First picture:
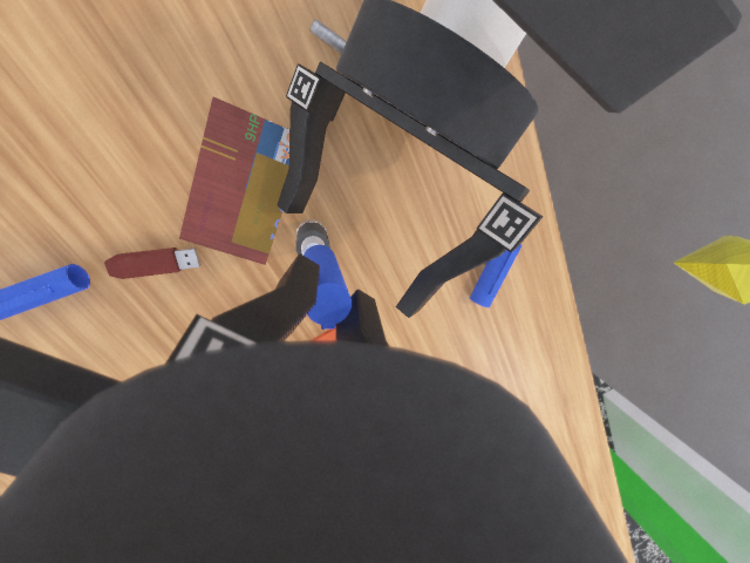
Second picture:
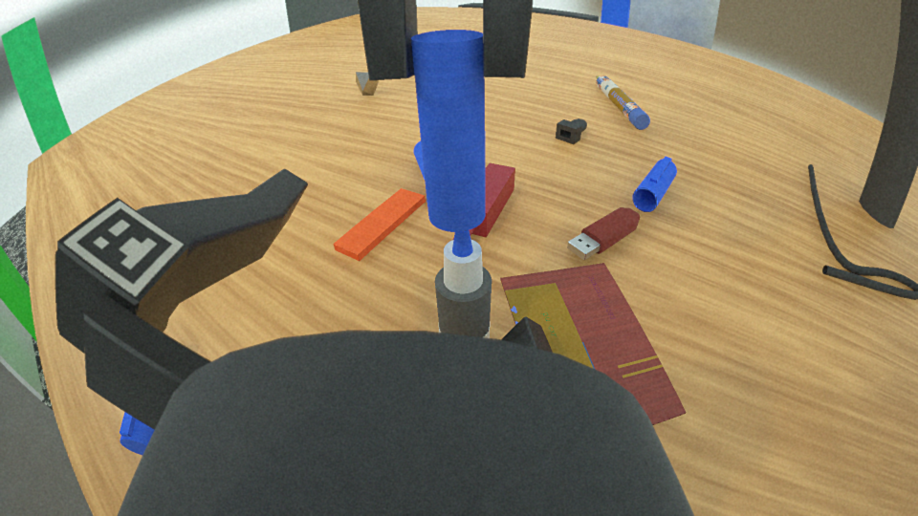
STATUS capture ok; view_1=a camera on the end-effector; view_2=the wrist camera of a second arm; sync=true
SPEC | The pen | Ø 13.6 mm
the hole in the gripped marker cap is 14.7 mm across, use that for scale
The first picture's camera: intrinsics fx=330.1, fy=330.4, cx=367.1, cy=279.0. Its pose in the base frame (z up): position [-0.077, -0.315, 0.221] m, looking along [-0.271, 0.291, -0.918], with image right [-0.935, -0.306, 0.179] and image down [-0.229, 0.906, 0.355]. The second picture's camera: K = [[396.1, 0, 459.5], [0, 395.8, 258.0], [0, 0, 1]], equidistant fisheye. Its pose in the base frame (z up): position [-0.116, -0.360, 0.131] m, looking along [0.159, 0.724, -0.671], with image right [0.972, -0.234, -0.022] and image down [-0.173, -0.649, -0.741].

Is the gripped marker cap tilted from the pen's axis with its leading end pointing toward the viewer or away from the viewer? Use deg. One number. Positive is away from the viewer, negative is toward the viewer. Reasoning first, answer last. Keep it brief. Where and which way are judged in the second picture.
Leading end at (456, 215)
50 mm back along its center line: (447, 42)
If it were straight, that would be at (451, 42)
The difference has a component of 0.4 px toward the viewer
At about 0.78 px/mm, that's 0.4 / 0.78 = 0.5 mm
Its rear end leans asin(0.5 / 50) = 1° that way, so its leading end points away from the viewer
Answer: 1

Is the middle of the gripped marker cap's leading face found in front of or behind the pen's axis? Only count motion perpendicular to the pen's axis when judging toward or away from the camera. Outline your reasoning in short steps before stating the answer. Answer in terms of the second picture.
The second picture: leading end at (456, 215), pen at (462, 228)
The first picture: leading end at (319, 260), pen at (314, 258)
Let g be the gap along the axis, d the offset away from the second picture's camera, and s the offset to the right in the second picture
s ≈ -1.4 mm
In the second picture it looks 4.0 mm out along the axis: 0.79 g + 0.61 d = 4.0
In the first picture it looks 1.1 mm out along the axis: 0.3 g + 0.8 d - 0.52 s = 1.1
Solving: g = 6.6 mm, d = -2.0 mm
Answer: In front

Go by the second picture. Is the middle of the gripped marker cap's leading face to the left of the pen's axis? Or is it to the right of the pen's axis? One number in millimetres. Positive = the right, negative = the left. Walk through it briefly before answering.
Leading end at (456, 215), pen at (462, 228)
Gap along the axis ≈ 6.6 mm
Pushed straight on, it lands at (457, 232)
Its miss has a component of 4.6 px to the left
Scale that way ≈ 3.28 px/mm
Offset = 4.6 / 3.28 = 1.4 mm
Answer: -1.4

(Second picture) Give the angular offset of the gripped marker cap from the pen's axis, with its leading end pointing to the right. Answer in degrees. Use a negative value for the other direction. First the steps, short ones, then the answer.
Leading end at (456, 215)
50 mm back along its center line: (447, 42)
If it were straight, that would be at (451, 42)
The difference has a component of 3.4 px to the left
At about 4.37 px/mm, that's 3.4 / 4.37 = 0.8 mm
Its rear end leans asin(0.8 / 50) = 1° that way, so its leading end points to the right
Answer: 1
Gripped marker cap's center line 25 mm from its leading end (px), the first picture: (322, 278)
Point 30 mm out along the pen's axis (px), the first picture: (316, 279)
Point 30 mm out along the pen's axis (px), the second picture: (459, 139)
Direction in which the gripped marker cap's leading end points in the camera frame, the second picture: [0.04, 0.73, 0.68]
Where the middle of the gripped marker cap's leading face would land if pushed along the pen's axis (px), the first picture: (318, 256)
